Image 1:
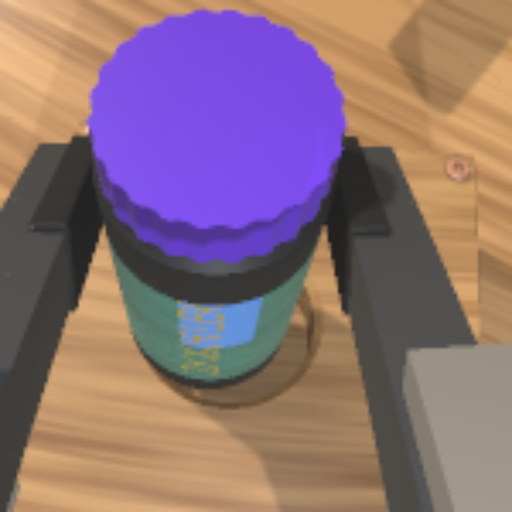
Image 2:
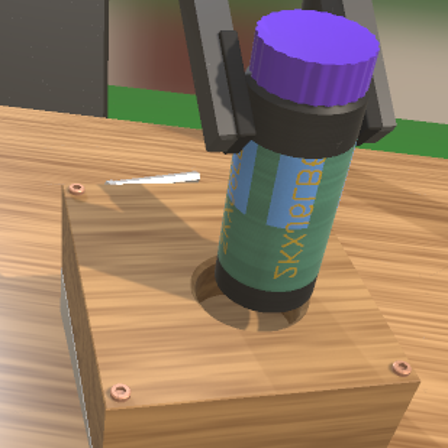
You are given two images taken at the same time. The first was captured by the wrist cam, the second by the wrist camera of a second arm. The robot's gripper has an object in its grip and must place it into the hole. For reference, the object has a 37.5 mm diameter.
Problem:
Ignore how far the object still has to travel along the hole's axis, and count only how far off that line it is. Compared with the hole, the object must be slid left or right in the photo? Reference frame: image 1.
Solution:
Right

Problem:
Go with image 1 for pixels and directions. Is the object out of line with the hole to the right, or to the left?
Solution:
left

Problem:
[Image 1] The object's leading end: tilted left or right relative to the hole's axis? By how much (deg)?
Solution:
2° left

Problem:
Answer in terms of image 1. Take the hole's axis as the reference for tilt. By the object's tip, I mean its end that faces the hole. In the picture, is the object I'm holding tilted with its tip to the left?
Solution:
Yes

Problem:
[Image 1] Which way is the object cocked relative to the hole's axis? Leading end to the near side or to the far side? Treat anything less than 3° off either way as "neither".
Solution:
neither

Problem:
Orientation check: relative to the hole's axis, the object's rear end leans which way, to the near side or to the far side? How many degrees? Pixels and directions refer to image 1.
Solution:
1° to the far side
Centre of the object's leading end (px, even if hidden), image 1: (208, 315)
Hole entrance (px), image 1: (229, 318)
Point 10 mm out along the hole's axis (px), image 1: (229, 306)
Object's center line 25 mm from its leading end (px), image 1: (210, 280)
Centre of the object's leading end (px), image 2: (263, 282)
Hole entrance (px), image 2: (250, 290)
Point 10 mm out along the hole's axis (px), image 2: (255, 269)
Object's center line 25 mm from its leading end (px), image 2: (275, 228)
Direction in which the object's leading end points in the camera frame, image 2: [-0.10, 0.68, 0.73]
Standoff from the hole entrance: 2.9 mm
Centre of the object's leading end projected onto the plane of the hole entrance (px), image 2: (262, 288)
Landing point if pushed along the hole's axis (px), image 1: (208, 319)

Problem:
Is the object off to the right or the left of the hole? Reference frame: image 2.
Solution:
It's off to the right.

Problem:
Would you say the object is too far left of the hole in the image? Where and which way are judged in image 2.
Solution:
No
